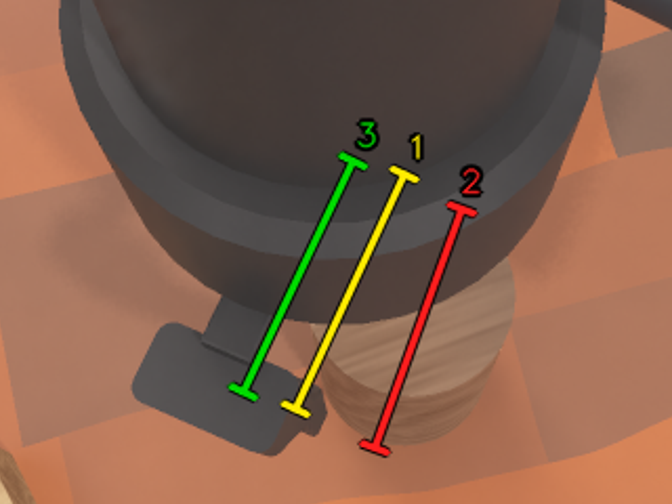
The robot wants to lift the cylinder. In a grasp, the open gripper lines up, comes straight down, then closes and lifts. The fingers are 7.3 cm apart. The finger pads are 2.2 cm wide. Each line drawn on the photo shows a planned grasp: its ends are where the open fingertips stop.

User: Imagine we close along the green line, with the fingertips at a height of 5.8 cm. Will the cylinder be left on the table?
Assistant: Yes
